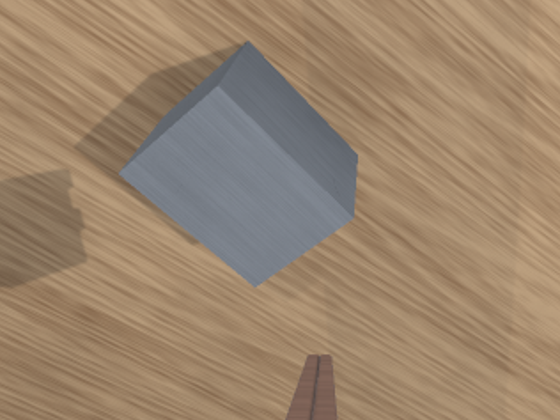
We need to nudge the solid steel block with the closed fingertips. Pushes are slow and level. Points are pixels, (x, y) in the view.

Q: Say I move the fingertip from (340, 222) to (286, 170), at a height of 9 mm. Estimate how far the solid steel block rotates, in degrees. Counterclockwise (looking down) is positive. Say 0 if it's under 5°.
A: 0
